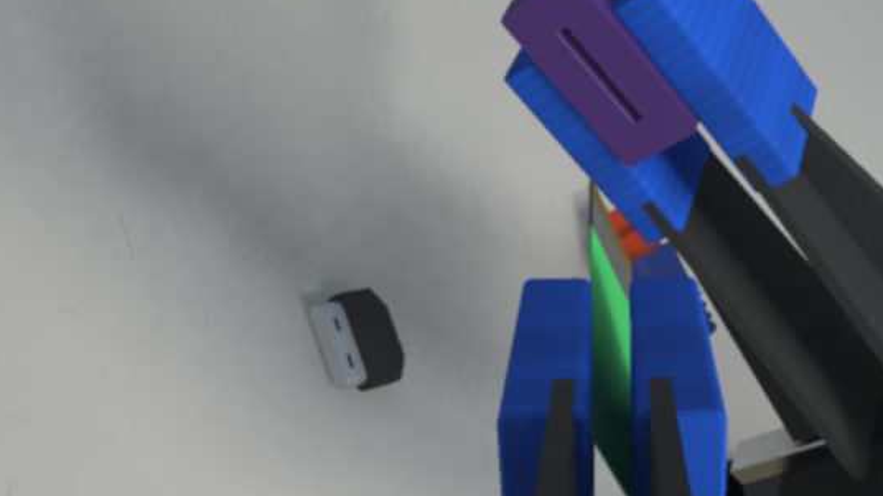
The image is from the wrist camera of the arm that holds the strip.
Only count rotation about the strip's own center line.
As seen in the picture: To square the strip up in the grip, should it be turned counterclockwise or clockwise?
Clockwise

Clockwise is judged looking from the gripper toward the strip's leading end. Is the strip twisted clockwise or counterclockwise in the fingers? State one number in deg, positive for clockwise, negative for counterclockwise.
-18

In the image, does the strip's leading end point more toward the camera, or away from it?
Away

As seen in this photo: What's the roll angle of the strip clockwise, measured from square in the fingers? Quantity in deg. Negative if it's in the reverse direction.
-18
